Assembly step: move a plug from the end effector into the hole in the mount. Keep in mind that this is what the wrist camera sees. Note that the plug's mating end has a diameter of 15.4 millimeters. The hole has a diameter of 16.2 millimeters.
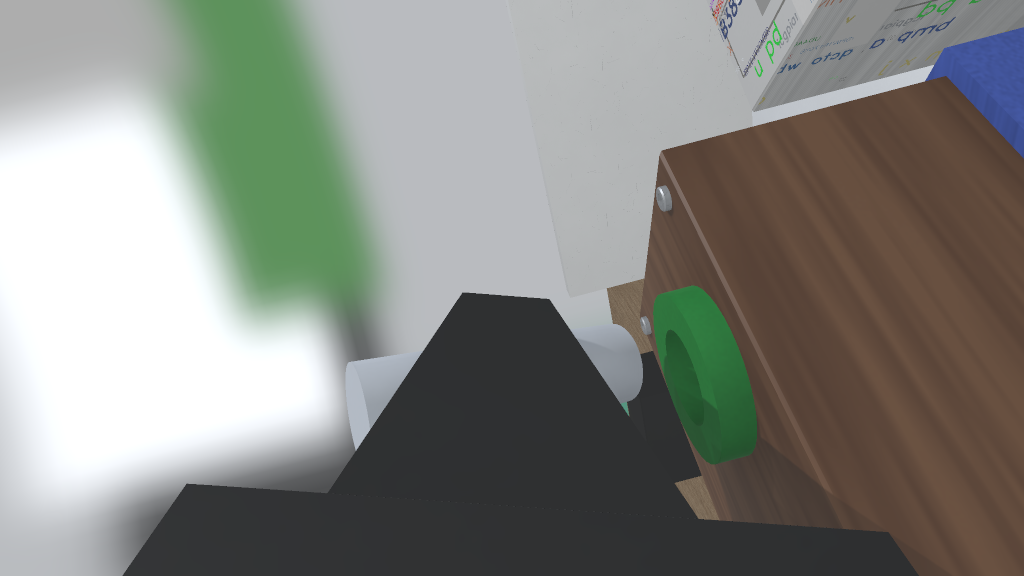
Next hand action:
Tilt the plug's tail end 26 degrees away from the viewer, pivoting on its tip. Move the plug 0.5 cm toward the bottom of the picture and 0.6 cm toward the viewer. Then push it straight in.

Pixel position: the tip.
[618, 362]

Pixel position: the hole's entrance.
[683, 377]

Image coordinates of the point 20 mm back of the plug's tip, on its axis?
[516, 384]

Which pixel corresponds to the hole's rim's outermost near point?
[696, 375]

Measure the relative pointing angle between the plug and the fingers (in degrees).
63

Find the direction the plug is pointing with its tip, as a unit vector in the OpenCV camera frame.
[0.90, -0.12, 0.43]

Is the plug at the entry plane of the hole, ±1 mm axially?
No

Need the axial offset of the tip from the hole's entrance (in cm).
0.9

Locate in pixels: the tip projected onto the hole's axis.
[632, 390]

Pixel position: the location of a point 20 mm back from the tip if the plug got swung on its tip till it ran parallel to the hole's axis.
[508, 391]

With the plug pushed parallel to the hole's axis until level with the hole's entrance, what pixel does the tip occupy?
[665, 349]

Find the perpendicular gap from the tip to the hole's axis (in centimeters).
0.8
